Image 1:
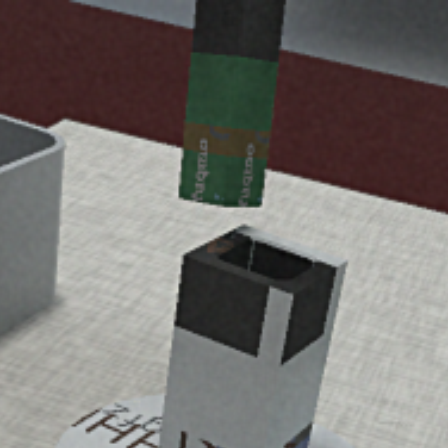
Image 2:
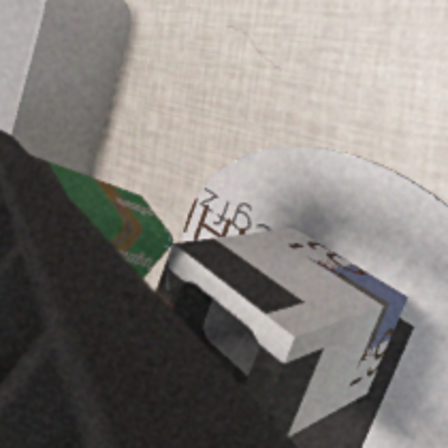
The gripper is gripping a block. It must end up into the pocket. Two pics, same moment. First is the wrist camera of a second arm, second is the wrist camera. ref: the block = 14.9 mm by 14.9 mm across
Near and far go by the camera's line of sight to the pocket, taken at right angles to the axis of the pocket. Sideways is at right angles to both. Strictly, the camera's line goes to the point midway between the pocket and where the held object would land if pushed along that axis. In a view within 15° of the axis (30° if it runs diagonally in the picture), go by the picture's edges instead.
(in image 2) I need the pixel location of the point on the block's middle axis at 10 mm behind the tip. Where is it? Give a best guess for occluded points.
[109, 228]
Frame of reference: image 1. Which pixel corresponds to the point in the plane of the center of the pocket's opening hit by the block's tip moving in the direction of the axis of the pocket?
[217, 219]
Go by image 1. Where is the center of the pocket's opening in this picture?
[267, 257]
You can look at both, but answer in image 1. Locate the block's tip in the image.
[219, 203]
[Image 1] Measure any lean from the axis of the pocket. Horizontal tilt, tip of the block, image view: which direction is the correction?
Left
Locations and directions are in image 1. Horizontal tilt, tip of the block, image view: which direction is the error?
Right
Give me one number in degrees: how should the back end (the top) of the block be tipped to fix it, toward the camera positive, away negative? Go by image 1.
+15°
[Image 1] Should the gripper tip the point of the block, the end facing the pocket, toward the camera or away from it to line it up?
Away from it
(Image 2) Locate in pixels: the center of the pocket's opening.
[205, 342]
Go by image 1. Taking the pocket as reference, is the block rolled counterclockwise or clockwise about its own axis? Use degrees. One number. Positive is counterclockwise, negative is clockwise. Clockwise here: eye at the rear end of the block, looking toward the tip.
-13
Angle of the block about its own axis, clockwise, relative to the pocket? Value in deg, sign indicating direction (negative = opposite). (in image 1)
13
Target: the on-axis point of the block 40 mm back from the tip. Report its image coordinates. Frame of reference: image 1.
[239, 14]
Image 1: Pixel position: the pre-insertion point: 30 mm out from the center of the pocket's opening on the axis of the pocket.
[290, 120]
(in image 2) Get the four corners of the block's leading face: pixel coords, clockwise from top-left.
[140, 195], [174, 240], [138, 284], [107, 236]
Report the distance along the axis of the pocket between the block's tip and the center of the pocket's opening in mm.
4 mm
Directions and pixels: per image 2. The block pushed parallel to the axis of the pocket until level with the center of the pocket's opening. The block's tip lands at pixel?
[149, 237]
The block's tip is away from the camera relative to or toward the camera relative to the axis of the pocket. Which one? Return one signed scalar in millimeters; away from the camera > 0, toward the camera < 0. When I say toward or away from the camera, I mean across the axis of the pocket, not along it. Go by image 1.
19
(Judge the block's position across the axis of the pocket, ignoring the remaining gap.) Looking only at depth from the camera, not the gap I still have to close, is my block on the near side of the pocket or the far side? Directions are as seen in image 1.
It's on the far side.
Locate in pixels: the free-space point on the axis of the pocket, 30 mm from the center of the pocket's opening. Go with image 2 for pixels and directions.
[109, 371]
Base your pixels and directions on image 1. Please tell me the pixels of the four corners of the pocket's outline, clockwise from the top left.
[212, 255], [251, 235], [320, 259], [284, 281]
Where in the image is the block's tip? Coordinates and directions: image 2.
[139, 238]
